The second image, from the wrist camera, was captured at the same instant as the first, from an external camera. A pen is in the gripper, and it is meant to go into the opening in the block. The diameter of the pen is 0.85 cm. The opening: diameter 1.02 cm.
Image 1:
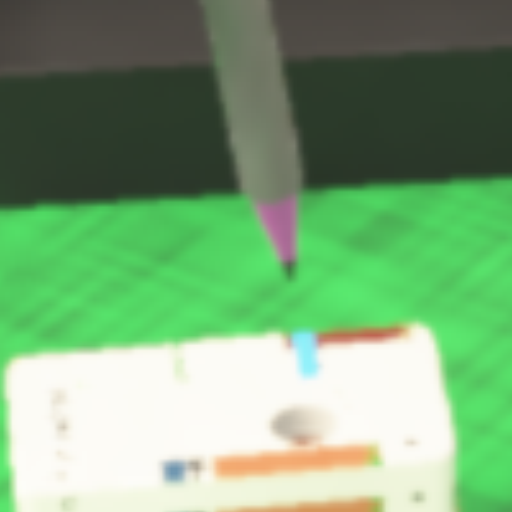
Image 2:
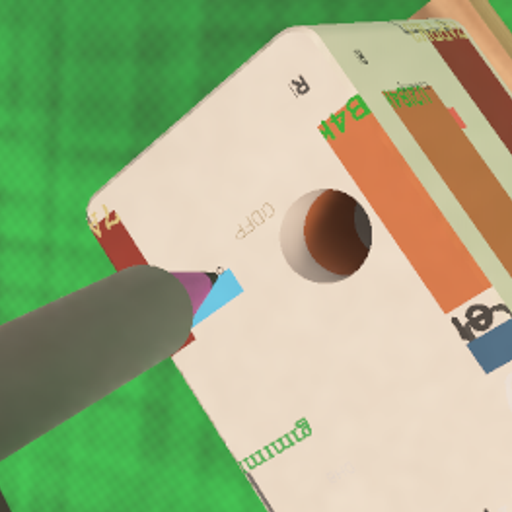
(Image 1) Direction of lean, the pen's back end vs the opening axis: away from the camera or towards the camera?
towards
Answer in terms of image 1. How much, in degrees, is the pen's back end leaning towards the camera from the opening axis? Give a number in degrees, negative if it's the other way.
+7.6
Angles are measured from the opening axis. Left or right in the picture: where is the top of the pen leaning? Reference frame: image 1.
Left
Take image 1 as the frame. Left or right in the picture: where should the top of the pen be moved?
Right
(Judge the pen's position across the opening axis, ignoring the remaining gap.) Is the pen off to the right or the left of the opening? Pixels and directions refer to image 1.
It's off to the left.
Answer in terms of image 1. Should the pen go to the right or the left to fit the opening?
It should go to the right.
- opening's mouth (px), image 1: (304, 424)
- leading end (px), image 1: (291, 280)
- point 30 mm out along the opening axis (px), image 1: (297, 249)
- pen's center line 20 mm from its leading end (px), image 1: (270, 172)
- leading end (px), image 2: (213, 276)
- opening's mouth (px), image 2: (324, 236)
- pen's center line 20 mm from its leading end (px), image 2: (134, 318)
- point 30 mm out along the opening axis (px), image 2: (180, 276)
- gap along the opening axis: 25 mm
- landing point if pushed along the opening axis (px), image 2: (330, 243)
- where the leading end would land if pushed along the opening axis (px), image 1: (298, 425)
